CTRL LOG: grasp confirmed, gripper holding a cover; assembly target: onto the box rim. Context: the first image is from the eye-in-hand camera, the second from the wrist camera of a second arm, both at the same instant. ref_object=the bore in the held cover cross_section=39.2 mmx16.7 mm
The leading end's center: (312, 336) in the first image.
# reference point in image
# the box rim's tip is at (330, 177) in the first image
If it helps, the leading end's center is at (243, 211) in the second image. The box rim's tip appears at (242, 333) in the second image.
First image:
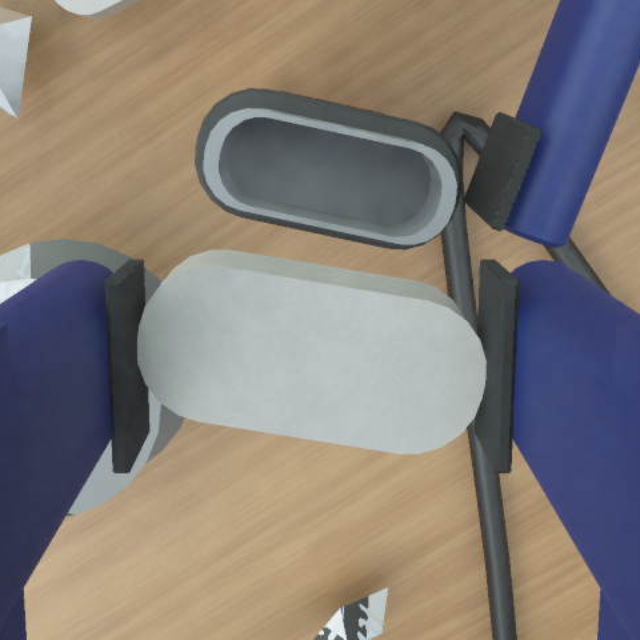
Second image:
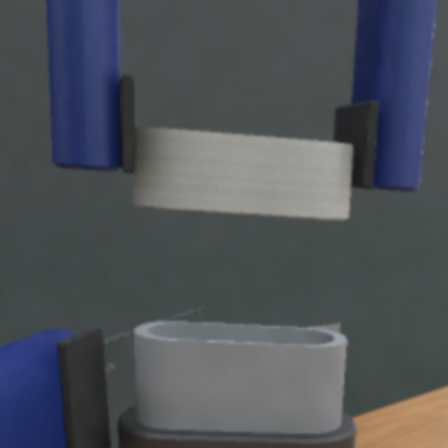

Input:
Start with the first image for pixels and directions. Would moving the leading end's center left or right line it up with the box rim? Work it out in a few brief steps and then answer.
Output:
Leading end at (312, 336), box rim at (330, 177)
Gap along the axis ≈ 20.2 mm
Pushed straight on, it lands at (312, 306)
Its miss has a component of 18.2 px left
Scale that way ≈ 6.78 px/mm
Offset = 18.2 / 6.78 = 2.7 mm
Final answer: Right
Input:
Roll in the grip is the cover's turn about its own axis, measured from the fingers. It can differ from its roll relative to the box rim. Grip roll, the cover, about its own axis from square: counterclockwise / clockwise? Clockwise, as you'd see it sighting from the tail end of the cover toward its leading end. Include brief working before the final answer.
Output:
Across its leading end, its midline runs from (155, 310) to (467, 361)
Square in the fingers, that would run from (154, 336) to (470, 336)
So it's rolled about 10° clockwise
Final answer: Clockwise
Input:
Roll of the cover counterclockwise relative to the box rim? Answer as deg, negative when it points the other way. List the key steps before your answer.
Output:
Across its leading end, its midline runs from (155, 310) to (467, 361)
Matched to the box rim, that would run from (156, 303) to (465, 368)
So it's rolled about 3° counterclockwise
Final answer: 3
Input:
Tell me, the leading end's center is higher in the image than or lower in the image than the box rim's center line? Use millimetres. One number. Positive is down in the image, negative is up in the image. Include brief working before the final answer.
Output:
Leading end at (312, 336), box rim at (330, 177)
Gap along the axis ≈ 20.2 mm
Pushed straight on, it lands at (312, 306)
Its miss has a component of 128.9 px down in the image
Scale that way ≈ 6.74 px/mm
Offset = 128.9 / 6.74 = 19.1 mm
Final answer: 19.1
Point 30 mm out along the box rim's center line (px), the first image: (334, 196)
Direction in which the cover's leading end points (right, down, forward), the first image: [0.00, -0.22, 0.98]
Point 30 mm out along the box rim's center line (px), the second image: (248, 159)
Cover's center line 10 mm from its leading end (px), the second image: (244, 157)
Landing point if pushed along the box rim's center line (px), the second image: (240, 312)
